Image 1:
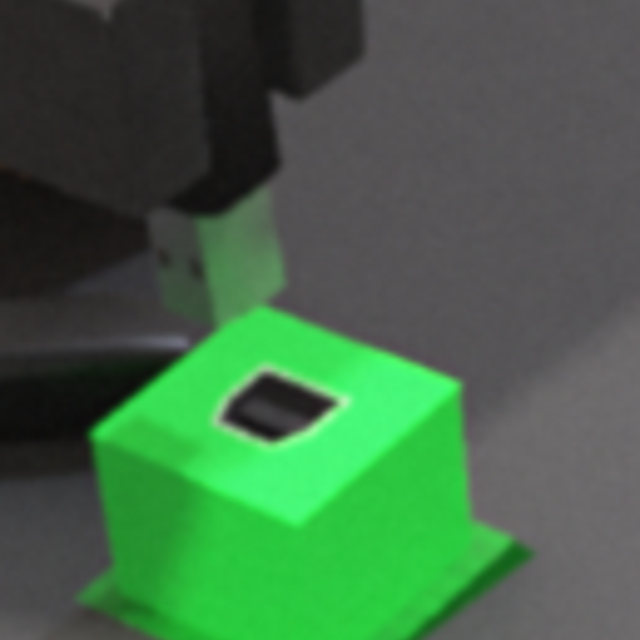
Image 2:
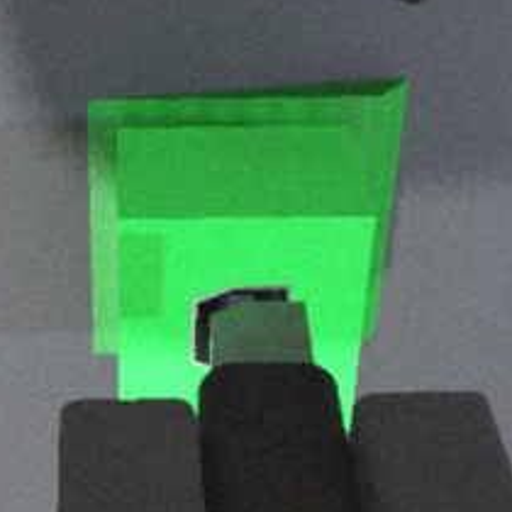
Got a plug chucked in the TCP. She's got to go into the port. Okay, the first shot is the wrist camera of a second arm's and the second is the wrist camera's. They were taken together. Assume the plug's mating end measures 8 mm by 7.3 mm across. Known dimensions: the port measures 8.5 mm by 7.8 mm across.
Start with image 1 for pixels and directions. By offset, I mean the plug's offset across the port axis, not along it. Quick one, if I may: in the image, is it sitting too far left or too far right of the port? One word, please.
left
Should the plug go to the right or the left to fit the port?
It should go to the right.
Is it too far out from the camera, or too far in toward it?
Too far out from the camera, 3.7 mm.
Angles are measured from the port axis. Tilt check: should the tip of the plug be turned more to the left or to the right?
left
